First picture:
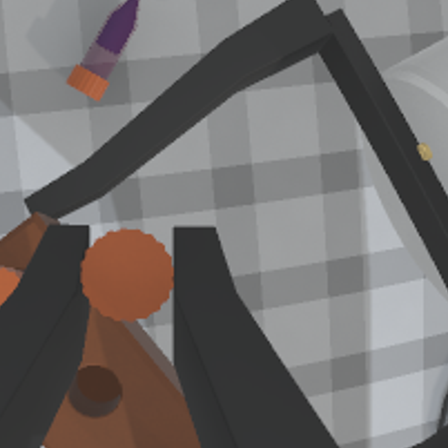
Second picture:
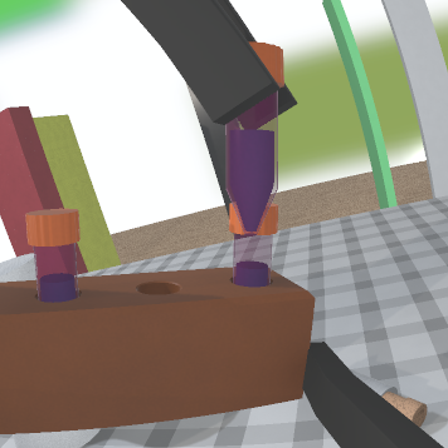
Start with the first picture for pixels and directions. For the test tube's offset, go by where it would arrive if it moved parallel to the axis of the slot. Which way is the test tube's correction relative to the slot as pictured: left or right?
Left

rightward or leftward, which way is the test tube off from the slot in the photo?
rightward

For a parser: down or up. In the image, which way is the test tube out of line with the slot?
up
